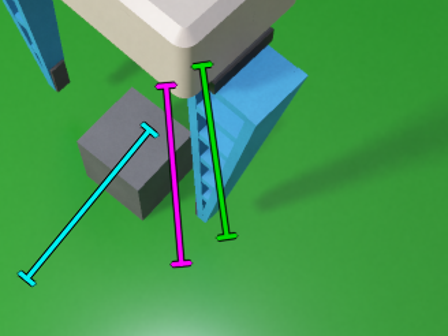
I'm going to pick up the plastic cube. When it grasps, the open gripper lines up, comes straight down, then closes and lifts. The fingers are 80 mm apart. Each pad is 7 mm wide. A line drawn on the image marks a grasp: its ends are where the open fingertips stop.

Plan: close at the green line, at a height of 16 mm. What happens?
The fingers miss it, and close on air.
